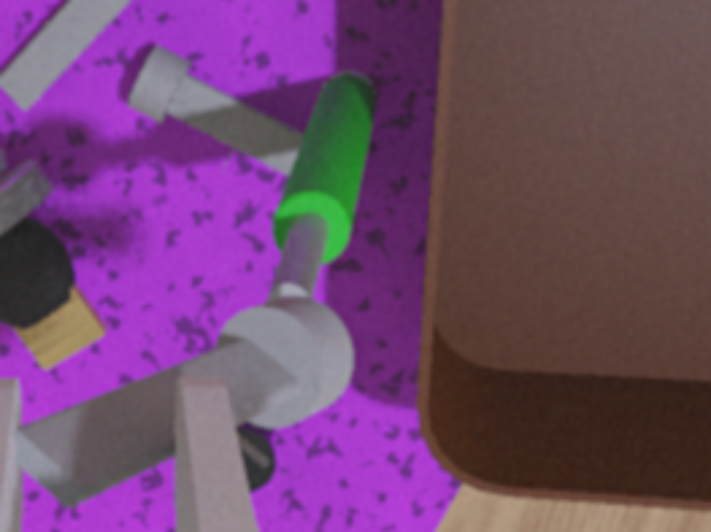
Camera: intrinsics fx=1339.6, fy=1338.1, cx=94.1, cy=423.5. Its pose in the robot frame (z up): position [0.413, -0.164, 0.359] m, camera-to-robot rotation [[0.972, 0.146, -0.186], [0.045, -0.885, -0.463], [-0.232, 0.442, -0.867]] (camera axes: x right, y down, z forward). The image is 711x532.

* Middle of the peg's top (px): [288, 304]
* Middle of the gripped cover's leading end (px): [298, 353]
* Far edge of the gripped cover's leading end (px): [282, 406]
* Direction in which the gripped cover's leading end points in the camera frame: [0.58, -0.25, 0.78]
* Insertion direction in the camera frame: [0.23, -0.44, 0.87]
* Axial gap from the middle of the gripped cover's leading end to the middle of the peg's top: 27.3 mm
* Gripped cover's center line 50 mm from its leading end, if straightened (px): [255, 525]
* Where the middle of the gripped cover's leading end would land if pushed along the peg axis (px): [315, 288]

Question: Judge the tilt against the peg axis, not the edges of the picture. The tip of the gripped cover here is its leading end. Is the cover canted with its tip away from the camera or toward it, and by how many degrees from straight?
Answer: Tip away from the camera, 4.1°

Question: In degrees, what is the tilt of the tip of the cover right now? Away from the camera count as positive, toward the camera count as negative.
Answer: +4.1°

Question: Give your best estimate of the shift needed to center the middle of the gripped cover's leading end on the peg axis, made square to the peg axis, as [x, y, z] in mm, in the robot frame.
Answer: [-4.1, -3.5, 0.0]

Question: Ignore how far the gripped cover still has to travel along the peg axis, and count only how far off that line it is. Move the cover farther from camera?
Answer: Yes

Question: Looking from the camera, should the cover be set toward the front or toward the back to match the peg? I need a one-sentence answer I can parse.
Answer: It should be set toward the back.

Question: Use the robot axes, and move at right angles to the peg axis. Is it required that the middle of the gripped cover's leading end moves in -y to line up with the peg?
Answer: Yes

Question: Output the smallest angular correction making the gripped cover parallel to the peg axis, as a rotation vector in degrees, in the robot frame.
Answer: [7, 22, 0]

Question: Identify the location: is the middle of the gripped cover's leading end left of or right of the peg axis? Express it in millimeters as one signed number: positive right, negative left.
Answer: 3.7

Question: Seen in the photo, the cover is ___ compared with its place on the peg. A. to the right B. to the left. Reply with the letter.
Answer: A

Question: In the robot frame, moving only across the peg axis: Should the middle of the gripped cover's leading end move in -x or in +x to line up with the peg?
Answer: -x

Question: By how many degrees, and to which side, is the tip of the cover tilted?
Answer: 23.1° to the right

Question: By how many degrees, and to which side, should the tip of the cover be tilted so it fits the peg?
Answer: 23.1° to the left

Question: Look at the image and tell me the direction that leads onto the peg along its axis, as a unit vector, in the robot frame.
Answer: [0.00, 0.00, -1.00]
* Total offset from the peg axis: 5.4 mm
